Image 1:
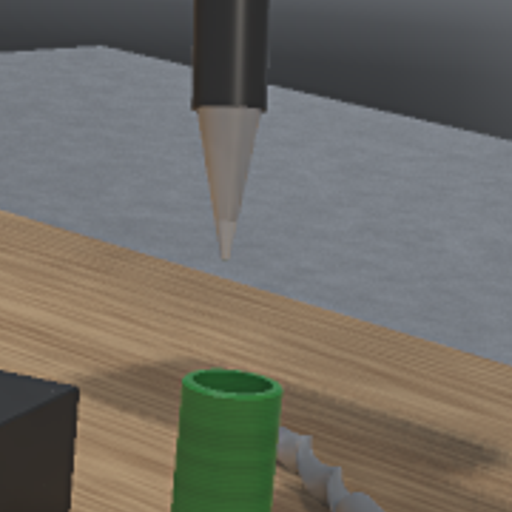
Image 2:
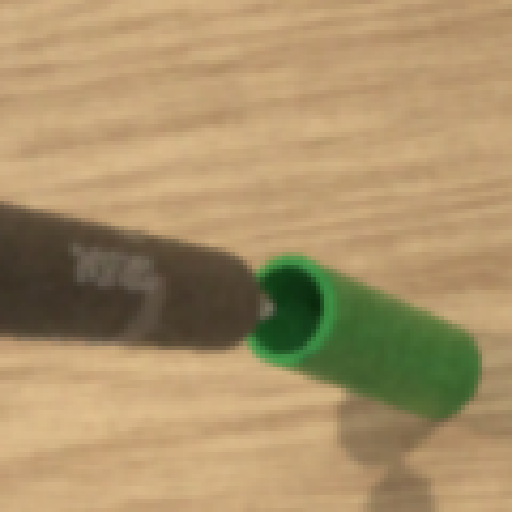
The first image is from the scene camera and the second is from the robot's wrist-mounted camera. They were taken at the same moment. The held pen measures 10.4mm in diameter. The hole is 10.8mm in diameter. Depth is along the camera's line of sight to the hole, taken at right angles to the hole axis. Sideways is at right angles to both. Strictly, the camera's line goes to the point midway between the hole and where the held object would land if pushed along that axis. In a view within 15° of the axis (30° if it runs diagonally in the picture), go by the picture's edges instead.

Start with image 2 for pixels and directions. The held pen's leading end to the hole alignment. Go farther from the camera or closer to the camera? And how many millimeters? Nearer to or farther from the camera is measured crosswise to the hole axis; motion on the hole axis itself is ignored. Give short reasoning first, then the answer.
Image 2: leading end at (268, 308), hole at (285, 310)
Image 1: leading end at (225, 259), hole at (232, 382)
Let g be the gap along the axis, d the offset away from image 2's camera, and s the offset downward in image 2
s ≈ 0.5 mm
In image 2 it looks 1.9 mm out along the axis: 0.53 g + 0.85 d = 1.9
In image 1 it looks 16.3 mm out along the axis: 0.96 g - 0.24 d + 0.11 s = 16.3
Solving: g = 15.1 mm, d = -7.2 mm
Final answer: Farther, 7.2 mm
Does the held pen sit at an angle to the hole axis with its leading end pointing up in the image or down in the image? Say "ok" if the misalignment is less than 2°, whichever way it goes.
Up
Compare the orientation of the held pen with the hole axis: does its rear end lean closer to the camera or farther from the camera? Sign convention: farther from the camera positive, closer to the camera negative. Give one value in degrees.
-17
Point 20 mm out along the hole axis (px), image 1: (245, 236)
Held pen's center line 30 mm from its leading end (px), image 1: (230, 41)
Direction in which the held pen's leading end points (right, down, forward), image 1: [-0.04, 0.99, -0.14]
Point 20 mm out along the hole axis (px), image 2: (198, 275)
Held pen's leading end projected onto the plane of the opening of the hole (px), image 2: (330, 332)
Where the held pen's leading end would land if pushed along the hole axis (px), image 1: (215, 367)
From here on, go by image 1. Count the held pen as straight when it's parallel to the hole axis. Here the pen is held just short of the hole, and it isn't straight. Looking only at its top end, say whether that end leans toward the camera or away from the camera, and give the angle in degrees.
Away from the camera, 17°
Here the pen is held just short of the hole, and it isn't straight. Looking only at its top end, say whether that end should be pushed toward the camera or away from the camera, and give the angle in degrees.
Toward the camera, 17°
